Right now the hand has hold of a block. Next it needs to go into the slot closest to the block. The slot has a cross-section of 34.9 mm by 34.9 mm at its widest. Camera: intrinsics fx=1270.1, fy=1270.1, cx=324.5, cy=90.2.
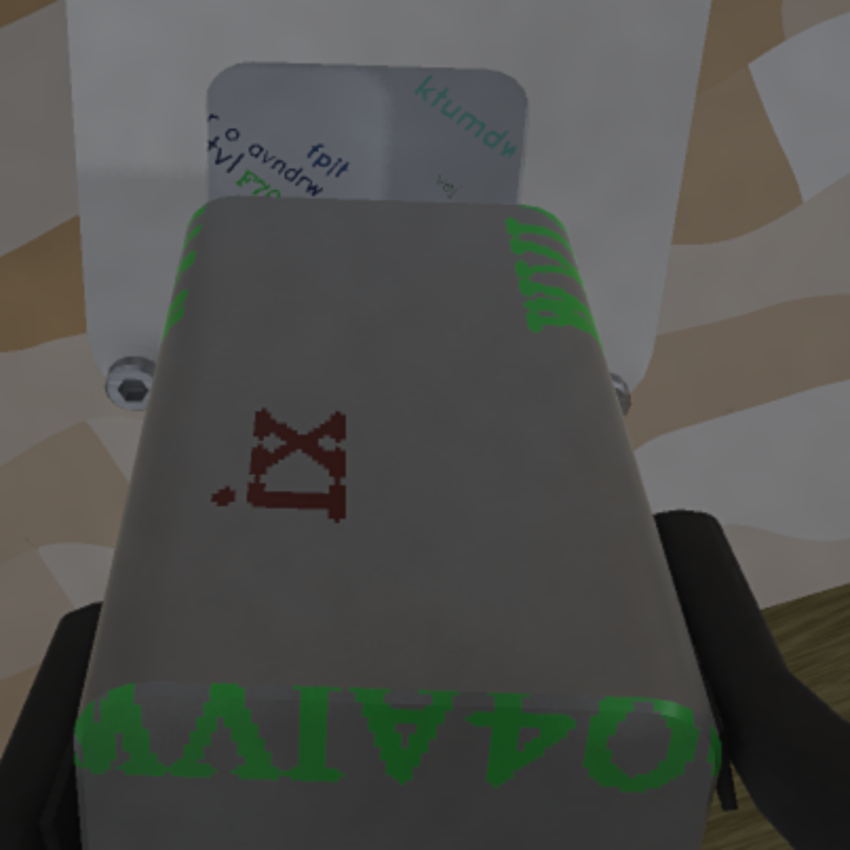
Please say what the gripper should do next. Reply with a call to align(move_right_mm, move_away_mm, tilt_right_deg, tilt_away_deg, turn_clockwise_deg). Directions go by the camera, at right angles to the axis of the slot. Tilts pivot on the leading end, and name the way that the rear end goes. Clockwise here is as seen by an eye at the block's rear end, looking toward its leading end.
align(-0.5, 0.3, 0, 0, 0)
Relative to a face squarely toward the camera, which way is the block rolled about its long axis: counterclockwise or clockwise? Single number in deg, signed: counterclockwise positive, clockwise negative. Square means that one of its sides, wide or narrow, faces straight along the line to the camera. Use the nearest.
-4
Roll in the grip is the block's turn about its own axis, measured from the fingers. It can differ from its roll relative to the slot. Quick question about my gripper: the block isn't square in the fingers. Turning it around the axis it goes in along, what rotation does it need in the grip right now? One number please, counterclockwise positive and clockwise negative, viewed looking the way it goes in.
14°
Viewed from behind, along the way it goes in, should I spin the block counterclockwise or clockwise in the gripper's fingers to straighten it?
counterclockwise
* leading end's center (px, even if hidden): (371, 357)
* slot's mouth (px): (362, 208)
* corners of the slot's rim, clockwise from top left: (204, 60), (534, 70), (505, 342), (208, 332)
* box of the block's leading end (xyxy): [190, 196, 569, 500]
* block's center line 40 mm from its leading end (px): (381, 745)
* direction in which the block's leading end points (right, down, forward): [0.02, -0.42, 0.91]
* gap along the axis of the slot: 27.3 mm
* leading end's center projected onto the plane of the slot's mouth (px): (367, 206)
